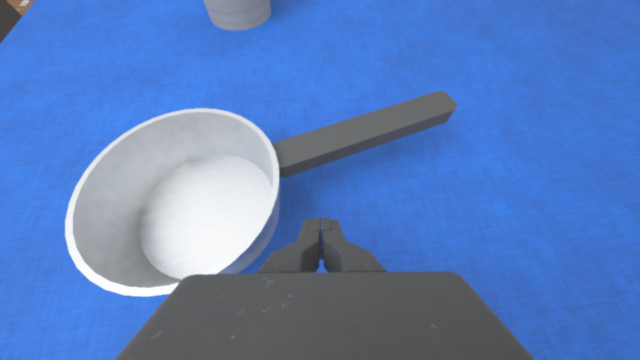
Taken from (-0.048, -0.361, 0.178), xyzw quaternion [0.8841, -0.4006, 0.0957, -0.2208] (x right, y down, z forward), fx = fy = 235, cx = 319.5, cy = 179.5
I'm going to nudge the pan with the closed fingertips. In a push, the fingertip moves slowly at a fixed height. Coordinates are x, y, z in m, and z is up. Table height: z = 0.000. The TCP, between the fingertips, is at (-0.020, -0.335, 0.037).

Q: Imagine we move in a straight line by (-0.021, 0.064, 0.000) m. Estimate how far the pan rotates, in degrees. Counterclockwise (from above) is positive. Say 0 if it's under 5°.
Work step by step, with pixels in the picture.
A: The push goes from (321, 232) to (226, 192).
In the picture, it goes mostly left.
The center of mass is at (216, 196). Projected to the push's height, it's at (205, 185).
The push's line passes through the center of mass.
Pushing left, through the center of mass, slides it with almost no turn.
Answer: 0

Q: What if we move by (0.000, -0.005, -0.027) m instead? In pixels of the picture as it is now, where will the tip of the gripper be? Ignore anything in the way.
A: (326, 246)

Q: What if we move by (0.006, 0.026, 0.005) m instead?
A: (296, 197)

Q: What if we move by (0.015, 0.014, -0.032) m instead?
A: (320, 217)

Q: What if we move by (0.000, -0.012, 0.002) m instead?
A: (336, 244)
